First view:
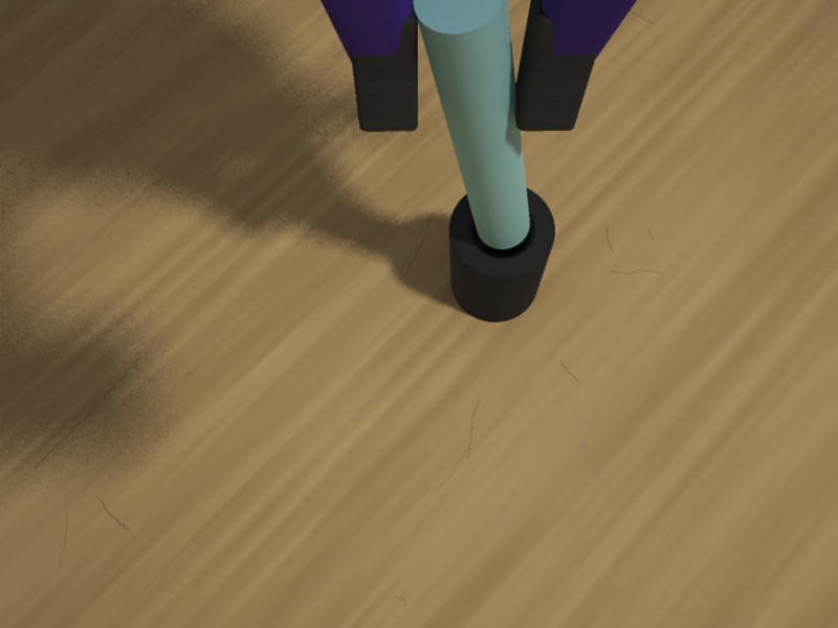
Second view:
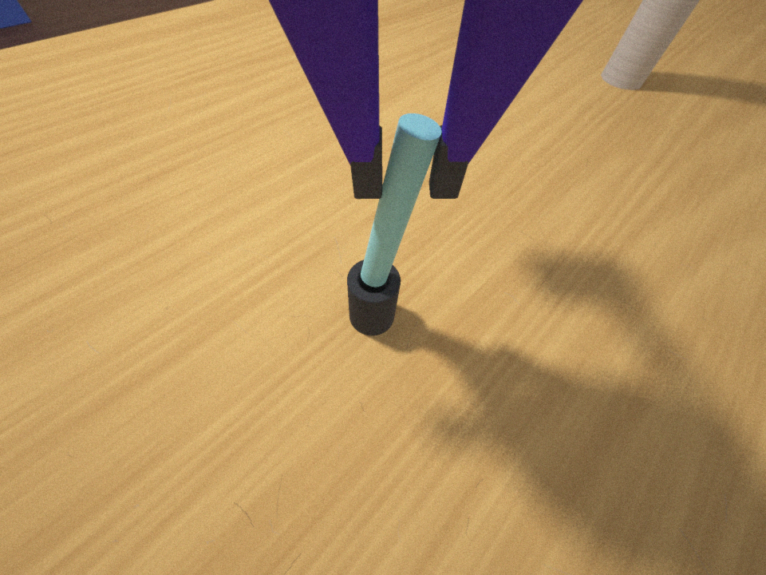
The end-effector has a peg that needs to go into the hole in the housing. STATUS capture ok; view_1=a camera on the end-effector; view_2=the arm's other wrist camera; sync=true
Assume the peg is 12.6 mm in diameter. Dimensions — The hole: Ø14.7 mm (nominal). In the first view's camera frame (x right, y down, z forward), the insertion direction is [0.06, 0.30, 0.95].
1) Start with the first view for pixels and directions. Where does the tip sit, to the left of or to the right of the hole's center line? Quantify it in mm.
right, 0.2 mm
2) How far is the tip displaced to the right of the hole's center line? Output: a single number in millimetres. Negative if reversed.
+0.2
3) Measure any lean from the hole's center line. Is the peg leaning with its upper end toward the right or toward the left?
Its upper end is leaning toward the left.
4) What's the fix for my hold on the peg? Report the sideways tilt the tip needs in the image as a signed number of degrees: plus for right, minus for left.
-8°
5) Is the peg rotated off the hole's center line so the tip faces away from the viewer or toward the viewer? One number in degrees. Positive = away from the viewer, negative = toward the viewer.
+2
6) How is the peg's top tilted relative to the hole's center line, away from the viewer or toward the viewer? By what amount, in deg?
toward, 2°
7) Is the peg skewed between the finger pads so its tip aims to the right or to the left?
right
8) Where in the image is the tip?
[503, 224]
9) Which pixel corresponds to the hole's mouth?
[501, 228]
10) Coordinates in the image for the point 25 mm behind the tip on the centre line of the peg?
[493, 174]
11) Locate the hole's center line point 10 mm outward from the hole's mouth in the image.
[504, 210]
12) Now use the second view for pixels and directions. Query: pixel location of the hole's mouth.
[374, 279]
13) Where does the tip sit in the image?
[374, 275]
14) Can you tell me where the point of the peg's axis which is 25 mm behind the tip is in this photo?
[384, 241]
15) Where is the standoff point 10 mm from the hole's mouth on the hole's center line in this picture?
[374, 266]
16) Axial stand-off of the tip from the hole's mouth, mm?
2.6 mm
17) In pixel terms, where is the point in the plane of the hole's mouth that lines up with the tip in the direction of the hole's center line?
[373, 278]
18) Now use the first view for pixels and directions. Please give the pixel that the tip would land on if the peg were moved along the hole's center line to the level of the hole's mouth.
[502, 229]
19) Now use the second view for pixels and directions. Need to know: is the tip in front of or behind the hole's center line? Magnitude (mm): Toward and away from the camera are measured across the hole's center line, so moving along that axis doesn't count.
behind, 0.2 mm
